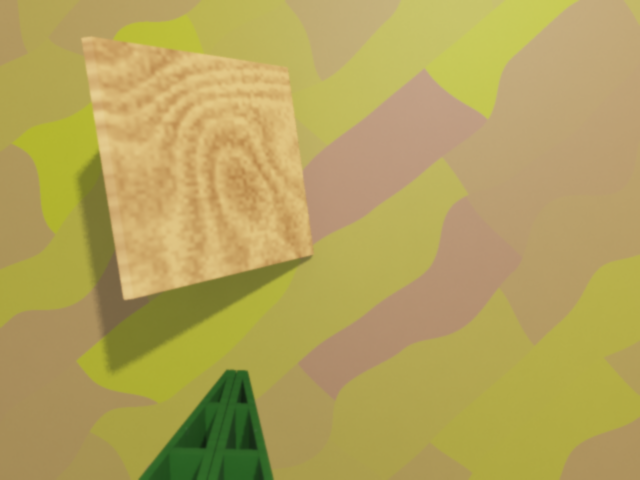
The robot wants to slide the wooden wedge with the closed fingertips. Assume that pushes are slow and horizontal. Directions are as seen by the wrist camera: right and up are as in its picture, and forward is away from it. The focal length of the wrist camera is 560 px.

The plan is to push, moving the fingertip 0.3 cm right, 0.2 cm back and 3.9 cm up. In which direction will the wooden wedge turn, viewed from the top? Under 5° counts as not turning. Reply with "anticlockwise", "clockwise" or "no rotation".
anticlockwise

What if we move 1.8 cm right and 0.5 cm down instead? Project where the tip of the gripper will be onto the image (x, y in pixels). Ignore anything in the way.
(306, 414)

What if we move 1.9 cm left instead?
(164, 396)
